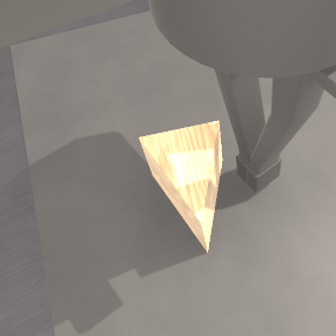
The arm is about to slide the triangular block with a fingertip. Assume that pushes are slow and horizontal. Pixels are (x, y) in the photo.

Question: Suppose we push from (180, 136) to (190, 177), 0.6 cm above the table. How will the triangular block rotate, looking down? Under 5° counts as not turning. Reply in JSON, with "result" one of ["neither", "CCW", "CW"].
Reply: {"result": "neither"}
